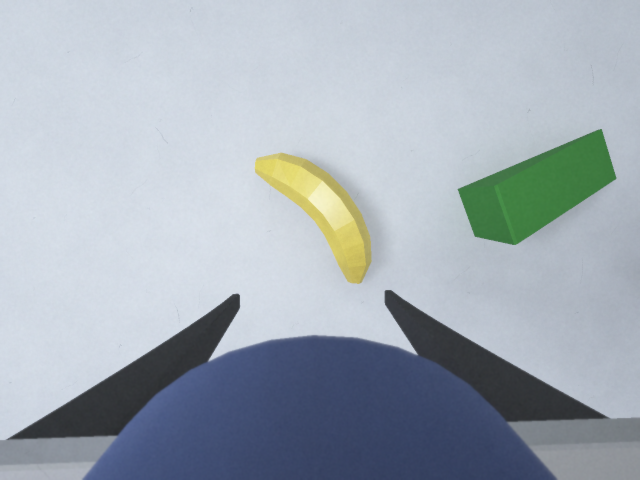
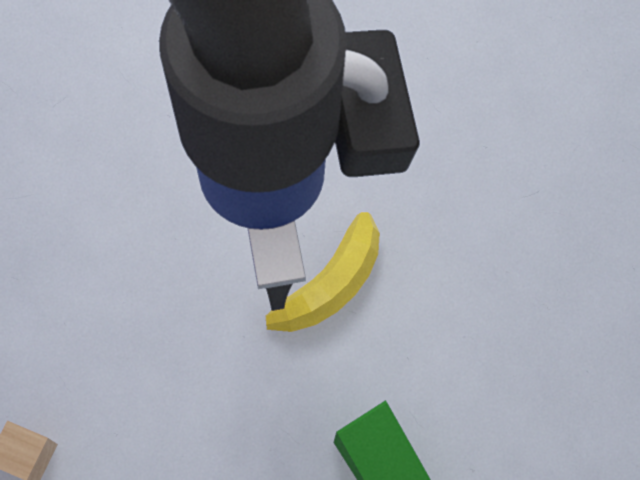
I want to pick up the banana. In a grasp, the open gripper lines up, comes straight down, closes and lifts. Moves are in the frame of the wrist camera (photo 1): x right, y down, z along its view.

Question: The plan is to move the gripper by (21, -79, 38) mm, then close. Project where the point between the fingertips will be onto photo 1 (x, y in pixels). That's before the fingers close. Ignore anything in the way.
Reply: (348, 156)

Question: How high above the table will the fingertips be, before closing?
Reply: 15 mm

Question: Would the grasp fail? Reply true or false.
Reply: true

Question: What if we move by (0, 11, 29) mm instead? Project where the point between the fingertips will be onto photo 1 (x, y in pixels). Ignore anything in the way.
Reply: (313, 309)

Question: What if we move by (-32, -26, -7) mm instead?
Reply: (242, 245)
